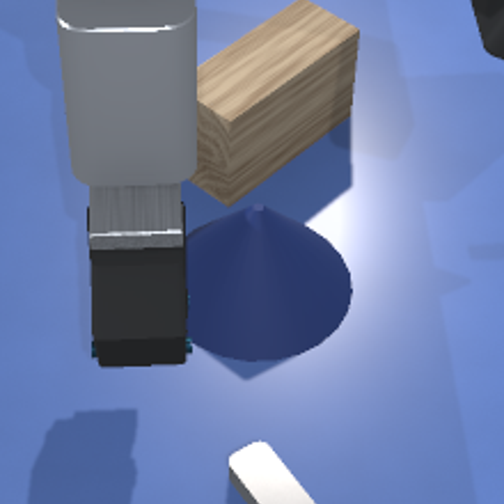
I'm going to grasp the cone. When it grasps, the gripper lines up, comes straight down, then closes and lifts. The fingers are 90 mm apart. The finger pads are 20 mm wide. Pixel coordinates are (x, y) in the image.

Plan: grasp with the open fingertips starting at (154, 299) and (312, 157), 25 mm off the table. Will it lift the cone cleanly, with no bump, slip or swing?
No
